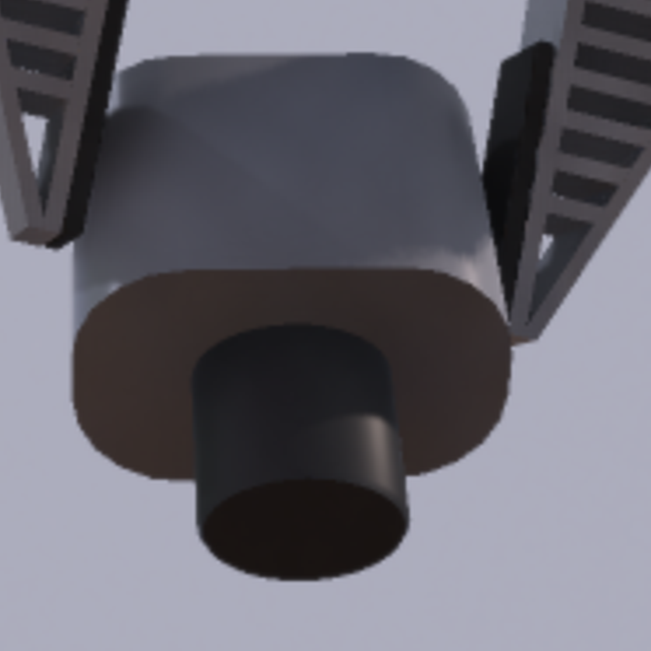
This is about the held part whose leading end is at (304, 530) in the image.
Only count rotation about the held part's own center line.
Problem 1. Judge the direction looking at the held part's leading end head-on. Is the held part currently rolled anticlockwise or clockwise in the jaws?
Anticlockwise
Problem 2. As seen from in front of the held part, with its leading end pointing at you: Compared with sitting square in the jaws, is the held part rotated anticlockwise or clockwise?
Anticlockwise
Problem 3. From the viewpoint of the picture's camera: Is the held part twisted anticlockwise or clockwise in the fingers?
Anticlockwise
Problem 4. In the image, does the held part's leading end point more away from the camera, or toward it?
Toward
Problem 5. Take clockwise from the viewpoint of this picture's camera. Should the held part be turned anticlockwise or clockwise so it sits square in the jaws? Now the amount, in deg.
17° clockwise
